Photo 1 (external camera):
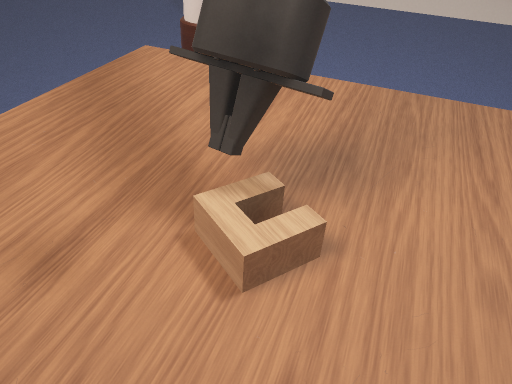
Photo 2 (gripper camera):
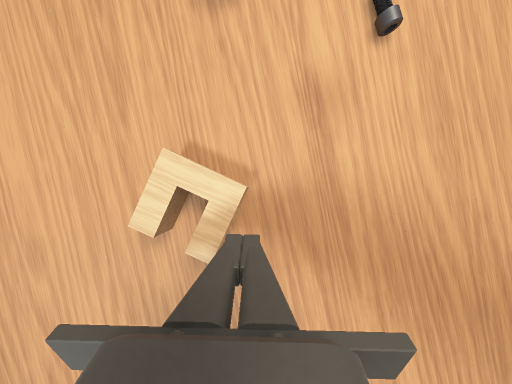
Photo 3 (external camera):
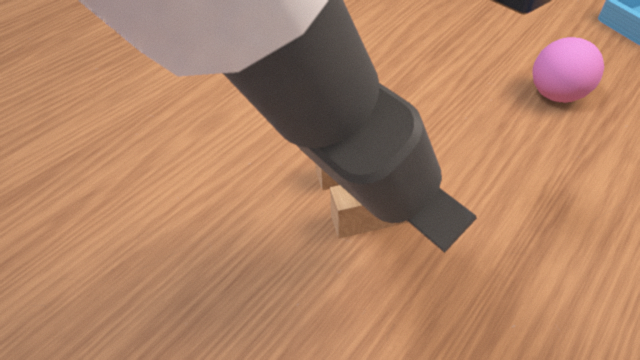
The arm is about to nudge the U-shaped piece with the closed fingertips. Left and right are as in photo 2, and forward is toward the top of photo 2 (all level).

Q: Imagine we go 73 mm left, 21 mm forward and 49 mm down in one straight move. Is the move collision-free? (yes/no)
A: no
